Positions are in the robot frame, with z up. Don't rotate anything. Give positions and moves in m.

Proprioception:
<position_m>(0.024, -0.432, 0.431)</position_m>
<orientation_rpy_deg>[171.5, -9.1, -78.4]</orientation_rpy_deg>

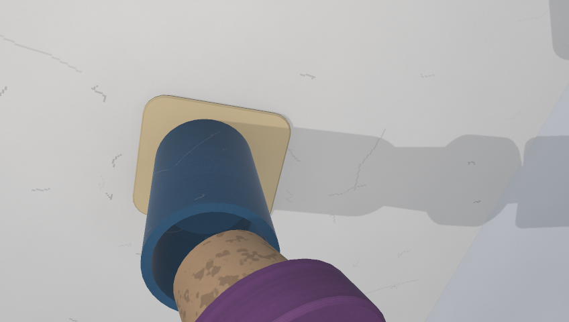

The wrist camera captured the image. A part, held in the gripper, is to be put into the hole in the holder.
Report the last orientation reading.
[171.5, -9.1, -78.4]

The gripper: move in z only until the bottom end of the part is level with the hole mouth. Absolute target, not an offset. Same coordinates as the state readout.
(0.024, -0.432, 0.424)
